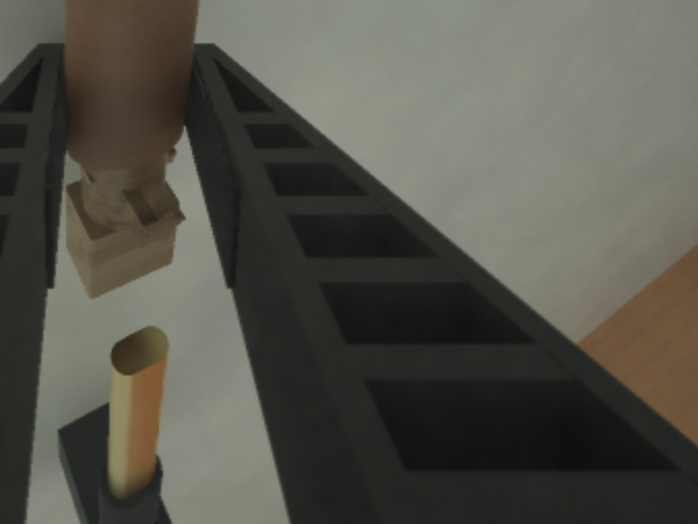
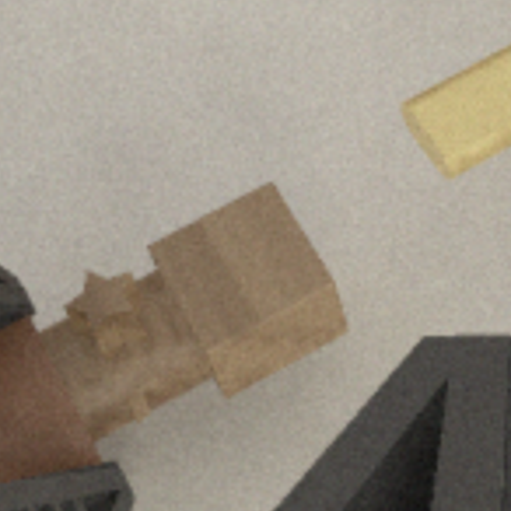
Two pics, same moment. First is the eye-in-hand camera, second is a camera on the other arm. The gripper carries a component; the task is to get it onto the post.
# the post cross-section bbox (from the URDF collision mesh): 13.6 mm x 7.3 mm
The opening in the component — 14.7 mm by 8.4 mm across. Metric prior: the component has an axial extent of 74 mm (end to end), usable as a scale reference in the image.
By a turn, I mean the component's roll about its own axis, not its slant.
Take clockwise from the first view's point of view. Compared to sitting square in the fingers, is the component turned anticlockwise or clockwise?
Anticlockwise

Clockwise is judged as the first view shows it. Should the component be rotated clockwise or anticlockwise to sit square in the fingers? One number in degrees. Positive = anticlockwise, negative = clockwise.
-24.8

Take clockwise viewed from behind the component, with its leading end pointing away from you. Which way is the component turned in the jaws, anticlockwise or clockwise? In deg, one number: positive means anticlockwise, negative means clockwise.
24.8
